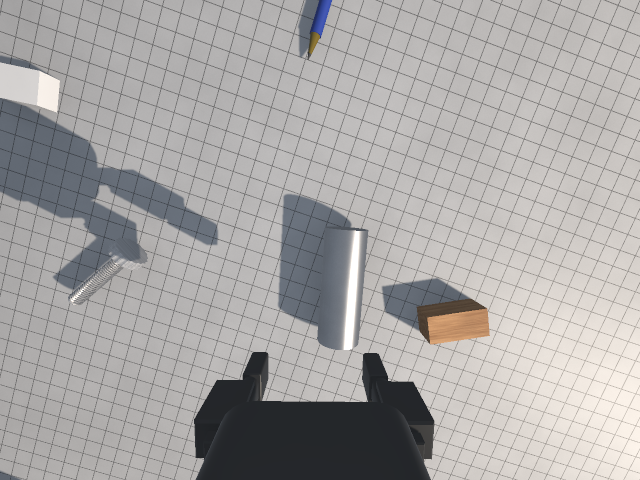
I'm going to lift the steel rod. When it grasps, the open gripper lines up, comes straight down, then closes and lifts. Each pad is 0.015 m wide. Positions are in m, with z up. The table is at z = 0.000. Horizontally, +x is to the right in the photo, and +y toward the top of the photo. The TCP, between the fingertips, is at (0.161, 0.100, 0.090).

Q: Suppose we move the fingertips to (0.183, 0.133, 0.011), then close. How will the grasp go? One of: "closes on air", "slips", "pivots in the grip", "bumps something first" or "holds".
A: holds
